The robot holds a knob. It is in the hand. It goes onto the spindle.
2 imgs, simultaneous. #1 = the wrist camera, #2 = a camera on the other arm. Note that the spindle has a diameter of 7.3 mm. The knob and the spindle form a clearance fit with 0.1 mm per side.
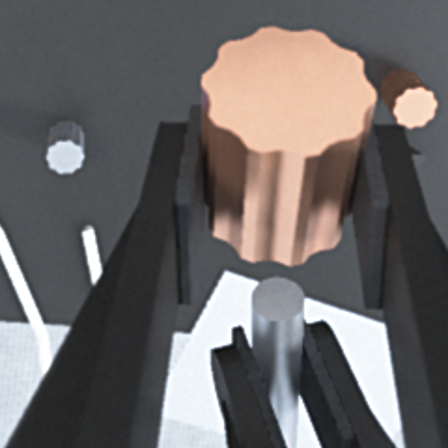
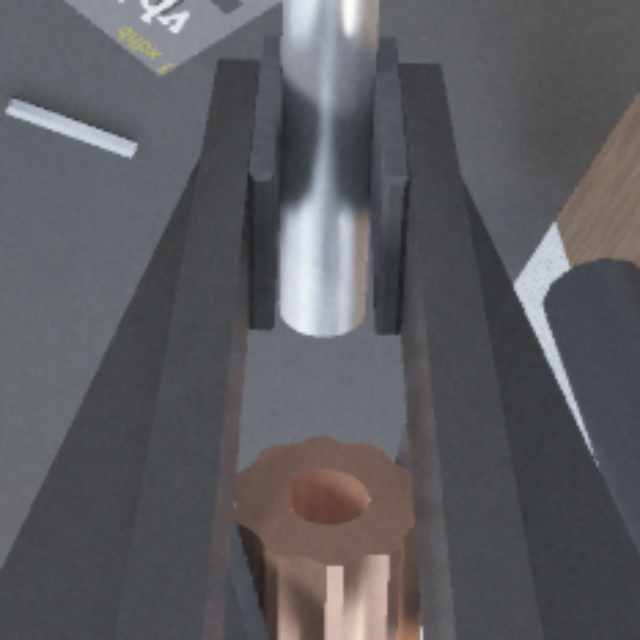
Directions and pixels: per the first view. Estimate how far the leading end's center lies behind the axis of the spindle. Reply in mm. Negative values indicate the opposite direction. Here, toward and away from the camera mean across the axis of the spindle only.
-1.4

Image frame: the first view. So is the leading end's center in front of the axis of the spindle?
yes

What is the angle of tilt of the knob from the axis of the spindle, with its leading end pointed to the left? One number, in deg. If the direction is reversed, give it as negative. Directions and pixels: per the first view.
3

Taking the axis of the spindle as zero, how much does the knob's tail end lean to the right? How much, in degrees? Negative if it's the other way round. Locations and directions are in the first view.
3

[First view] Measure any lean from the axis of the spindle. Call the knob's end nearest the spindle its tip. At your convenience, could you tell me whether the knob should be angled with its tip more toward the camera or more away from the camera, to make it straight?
Toward

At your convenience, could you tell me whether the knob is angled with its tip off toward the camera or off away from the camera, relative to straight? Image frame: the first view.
Away
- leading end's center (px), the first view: (276, 200)
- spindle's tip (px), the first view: (277, 298)
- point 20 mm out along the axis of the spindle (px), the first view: (280, 196)
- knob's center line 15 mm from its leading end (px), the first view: (284, 121)
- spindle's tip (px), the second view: (322, 307)
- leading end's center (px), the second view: (327, 496)
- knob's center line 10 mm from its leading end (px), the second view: (325, 587)
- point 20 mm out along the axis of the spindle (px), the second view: (317, 480)
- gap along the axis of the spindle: 20.7 mm
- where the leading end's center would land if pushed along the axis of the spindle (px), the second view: (333, 317)
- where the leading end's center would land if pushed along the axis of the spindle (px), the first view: (274, 307)

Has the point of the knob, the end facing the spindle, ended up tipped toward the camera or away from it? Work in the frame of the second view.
Away from it
